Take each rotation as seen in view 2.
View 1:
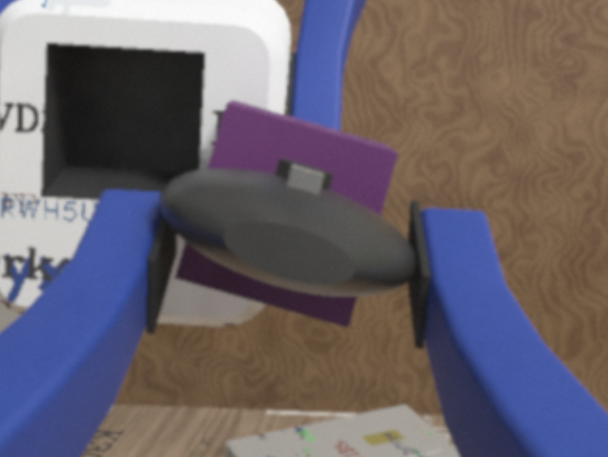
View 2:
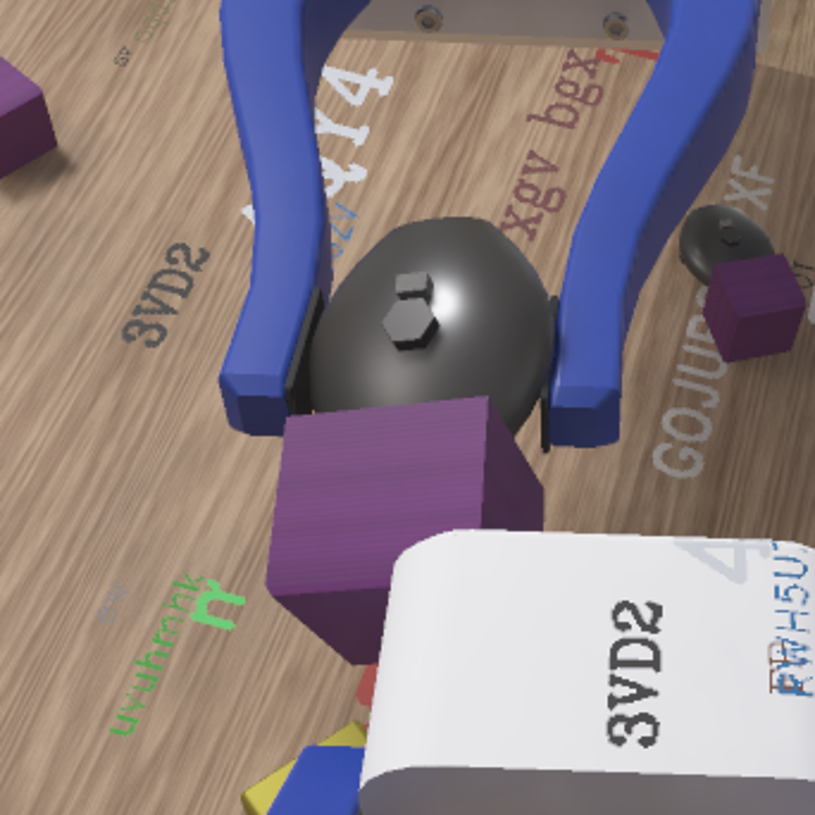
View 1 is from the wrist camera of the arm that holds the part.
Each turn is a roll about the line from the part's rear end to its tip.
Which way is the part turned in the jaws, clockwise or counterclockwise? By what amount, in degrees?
13° counterclockwise
